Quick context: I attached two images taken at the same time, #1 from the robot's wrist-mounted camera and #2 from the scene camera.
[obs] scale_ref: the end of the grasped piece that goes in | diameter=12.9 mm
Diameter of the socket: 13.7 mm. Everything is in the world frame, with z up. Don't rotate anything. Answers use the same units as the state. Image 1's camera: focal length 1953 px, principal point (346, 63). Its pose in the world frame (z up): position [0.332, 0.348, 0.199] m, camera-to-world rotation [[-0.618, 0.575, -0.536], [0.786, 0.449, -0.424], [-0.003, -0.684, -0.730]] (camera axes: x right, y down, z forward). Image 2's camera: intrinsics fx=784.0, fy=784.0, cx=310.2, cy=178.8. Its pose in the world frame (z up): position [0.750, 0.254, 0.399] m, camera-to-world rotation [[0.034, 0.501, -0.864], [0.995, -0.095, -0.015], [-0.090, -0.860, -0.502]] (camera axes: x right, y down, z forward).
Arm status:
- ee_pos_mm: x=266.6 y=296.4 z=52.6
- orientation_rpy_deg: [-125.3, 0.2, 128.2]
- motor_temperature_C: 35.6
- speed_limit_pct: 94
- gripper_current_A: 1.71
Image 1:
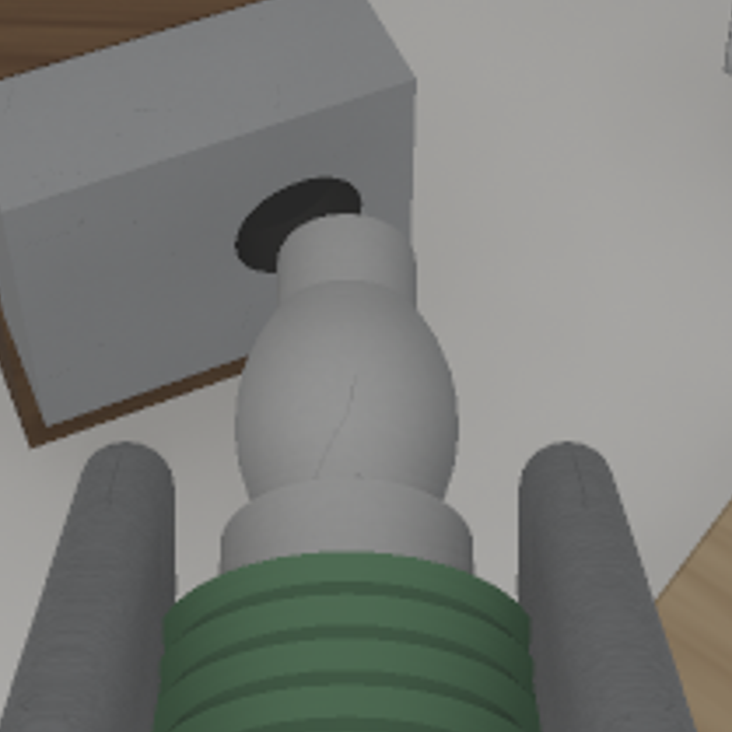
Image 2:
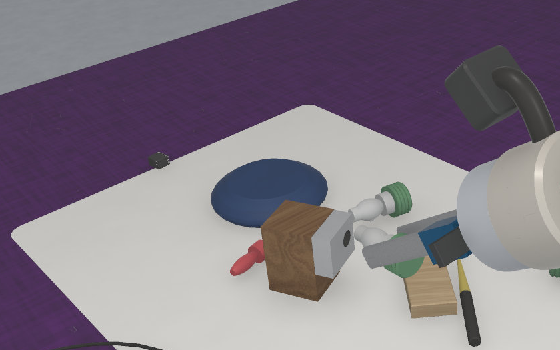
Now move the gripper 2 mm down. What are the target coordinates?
x=266.6 y=296.4 z=50.6
